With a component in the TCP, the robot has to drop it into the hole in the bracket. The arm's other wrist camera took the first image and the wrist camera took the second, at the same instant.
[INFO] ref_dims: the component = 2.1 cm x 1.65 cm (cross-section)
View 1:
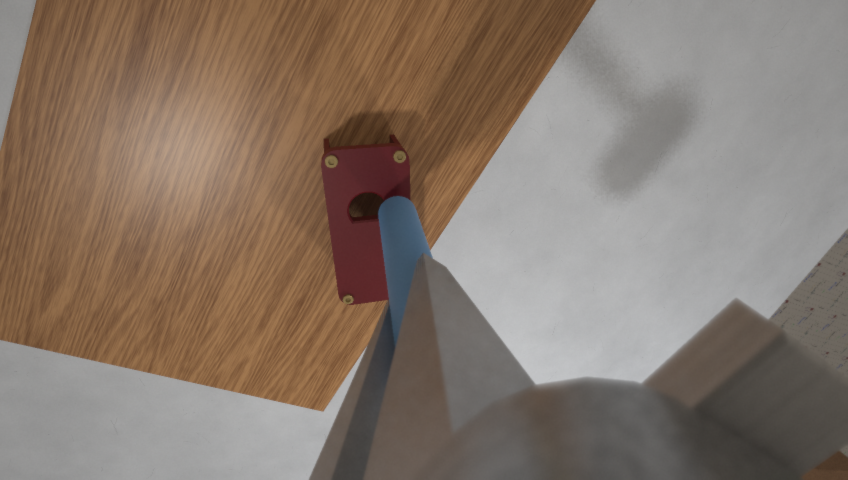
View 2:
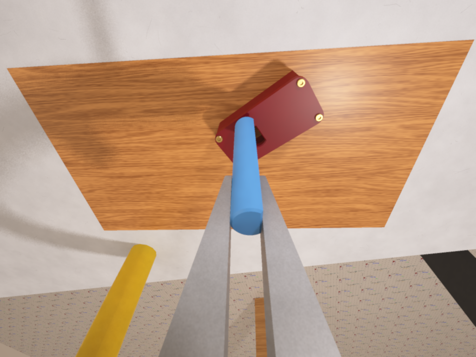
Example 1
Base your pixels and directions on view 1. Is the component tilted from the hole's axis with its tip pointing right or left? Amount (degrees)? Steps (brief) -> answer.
Tip at [397, 213]
50 mm back along its center line: [407, 257]
If it were straight, that would be at [415, 258]
The difference has a component of 7.0 px left
At about 2.26 px/mm, that's 7.0 / 2.26 = 3.1 mm
Its back end leans asin(3.1 / 50) = 4° that way, so its tip points right
Answer: 4 degrees right
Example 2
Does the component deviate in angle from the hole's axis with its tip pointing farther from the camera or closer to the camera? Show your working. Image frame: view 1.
Tip at [397, 213]
50 mm back along its center line: [407, 257]
If it were straight, that would be at [415, 258]
The difference has a component of 3.5 px closer to the camera
At about 1.91 px/mm, that's 3.5 / 1.91 = 1.8 mm
Its back end leans asin(1.8 / 50) = 2° that way, so its tip points farther from the camera
Answer: farther
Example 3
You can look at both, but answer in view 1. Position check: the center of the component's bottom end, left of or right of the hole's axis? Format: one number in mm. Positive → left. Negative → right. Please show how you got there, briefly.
Tip at [397, 213], hole at [368, 210]
Gap along the axis ≈ 7.1 mm
Pushed straight in, it lands at [395, 208]
Its miss has a component of 26.6 px right
Scale that way ≈ 1.78 px/mm
Offset = 26.6 / 1.78 = 14.9 mm
Answer: -14.9
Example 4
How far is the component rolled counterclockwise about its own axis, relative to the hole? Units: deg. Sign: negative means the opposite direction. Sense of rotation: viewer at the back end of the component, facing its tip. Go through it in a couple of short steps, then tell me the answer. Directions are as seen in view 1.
Across its tip, its midline runs from [390, 223] to [404, 203]
Matched to the hole, that would run from [397, 224] to [396, 201]
So it's rolled about 36° clockwise
Answer: -36
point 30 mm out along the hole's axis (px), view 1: [374, 234]
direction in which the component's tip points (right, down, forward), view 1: [-0.15, -0.45, 0.88]
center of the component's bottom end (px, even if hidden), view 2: [246, 127]
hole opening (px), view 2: [255, 137]
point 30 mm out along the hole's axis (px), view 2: [256, 151]
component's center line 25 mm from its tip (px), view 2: [247, 140]
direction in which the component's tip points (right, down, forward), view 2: [0.01, -0.62, 0.78]
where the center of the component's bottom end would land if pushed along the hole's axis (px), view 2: [246, 124]
